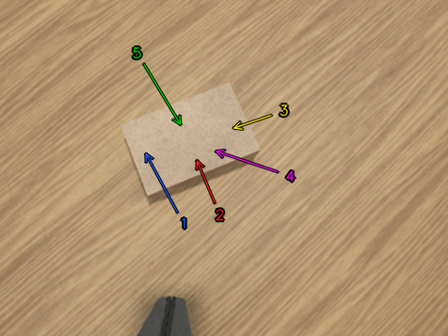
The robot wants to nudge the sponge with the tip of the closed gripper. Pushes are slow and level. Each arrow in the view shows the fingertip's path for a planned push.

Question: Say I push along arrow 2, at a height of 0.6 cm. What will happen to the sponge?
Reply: It slides along with almost no turn.
